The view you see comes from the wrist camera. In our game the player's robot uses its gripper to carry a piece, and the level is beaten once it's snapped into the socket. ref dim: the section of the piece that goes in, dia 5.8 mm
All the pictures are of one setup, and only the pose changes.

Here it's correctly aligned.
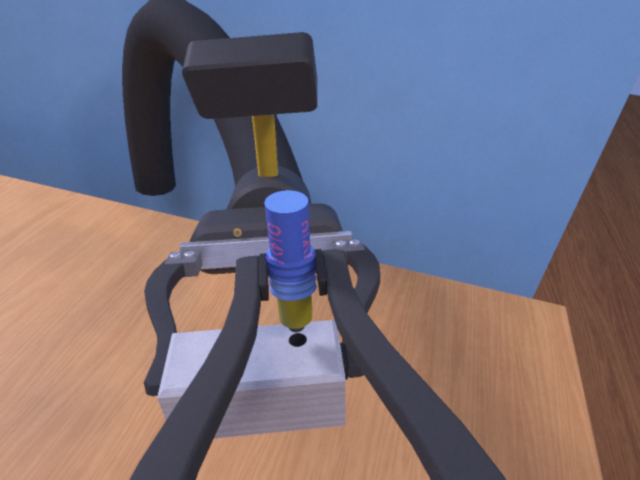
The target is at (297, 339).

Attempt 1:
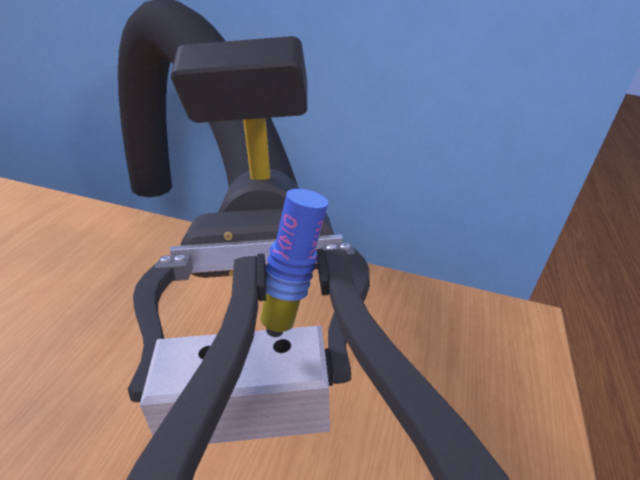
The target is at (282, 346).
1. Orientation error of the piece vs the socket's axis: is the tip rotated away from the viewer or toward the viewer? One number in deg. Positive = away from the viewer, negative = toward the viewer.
-5
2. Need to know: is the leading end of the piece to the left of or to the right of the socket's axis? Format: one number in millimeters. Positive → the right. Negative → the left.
-2.1
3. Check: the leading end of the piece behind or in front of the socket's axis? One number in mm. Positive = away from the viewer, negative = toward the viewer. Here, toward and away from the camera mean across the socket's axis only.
-1.9
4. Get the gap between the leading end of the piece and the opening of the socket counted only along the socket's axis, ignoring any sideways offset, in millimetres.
9.6 mm

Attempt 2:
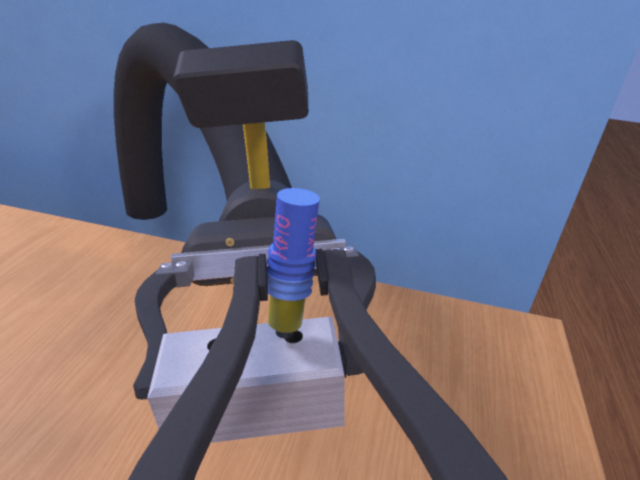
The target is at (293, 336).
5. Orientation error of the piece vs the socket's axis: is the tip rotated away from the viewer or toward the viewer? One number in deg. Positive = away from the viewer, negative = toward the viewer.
-3
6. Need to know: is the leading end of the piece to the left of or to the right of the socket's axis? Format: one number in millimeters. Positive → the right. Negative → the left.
-3.2
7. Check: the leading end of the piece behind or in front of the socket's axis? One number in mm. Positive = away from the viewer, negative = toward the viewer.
-0.6
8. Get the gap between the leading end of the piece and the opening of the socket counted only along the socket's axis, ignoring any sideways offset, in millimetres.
2.6 mm

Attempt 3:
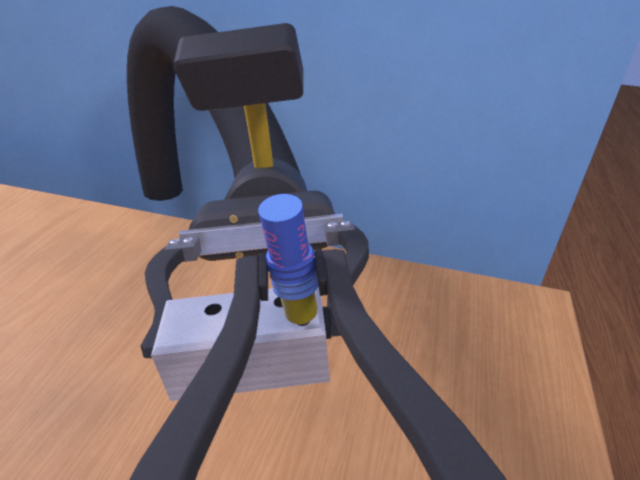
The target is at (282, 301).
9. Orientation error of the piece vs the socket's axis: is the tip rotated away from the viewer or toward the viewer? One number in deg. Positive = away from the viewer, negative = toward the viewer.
7
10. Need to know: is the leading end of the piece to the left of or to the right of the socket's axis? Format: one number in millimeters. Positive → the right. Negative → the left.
6.5
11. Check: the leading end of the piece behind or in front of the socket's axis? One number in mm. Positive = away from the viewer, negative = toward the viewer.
-14.3
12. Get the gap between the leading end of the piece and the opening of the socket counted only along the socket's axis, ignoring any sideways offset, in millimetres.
2.6 mm

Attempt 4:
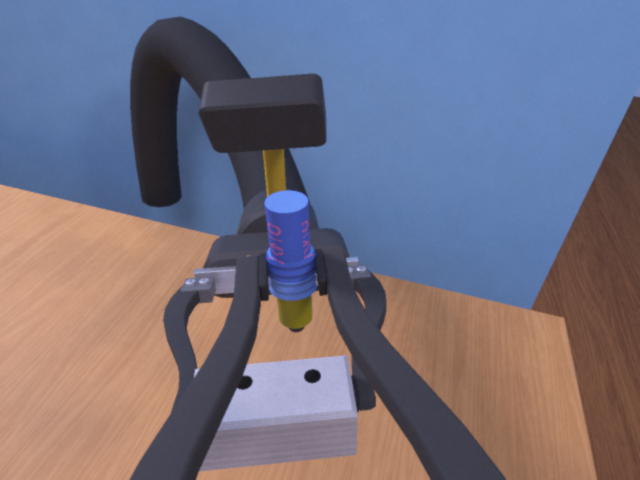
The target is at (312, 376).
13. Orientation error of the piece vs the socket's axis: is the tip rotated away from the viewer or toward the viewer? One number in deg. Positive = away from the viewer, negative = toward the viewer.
0
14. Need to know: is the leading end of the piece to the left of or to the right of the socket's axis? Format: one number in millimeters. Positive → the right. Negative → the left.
-4.5
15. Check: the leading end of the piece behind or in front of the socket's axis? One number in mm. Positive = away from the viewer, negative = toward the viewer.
-0.1
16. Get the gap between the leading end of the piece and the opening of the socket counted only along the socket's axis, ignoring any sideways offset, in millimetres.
27.6 mm

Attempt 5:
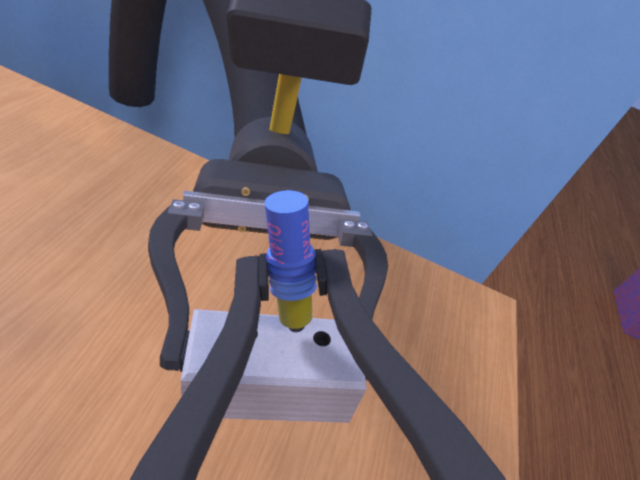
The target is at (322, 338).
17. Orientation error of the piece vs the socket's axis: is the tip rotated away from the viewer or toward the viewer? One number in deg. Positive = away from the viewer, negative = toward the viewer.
-5
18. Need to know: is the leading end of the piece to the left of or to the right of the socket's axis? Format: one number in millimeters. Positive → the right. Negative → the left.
-9.8
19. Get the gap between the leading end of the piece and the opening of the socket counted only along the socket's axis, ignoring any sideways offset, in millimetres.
5.2 mm

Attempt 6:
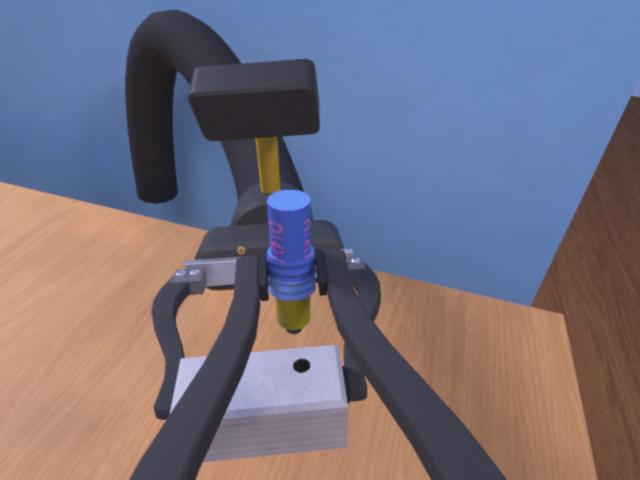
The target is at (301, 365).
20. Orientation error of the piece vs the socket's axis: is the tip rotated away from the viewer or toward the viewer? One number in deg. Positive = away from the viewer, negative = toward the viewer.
-2
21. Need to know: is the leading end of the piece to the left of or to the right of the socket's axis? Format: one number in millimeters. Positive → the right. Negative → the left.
-1.6
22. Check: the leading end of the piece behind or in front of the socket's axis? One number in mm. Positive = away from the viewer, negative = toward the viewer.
0.3
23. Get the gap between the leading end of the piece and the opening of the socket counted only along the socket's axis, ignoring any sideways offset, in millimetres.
19.4 mm
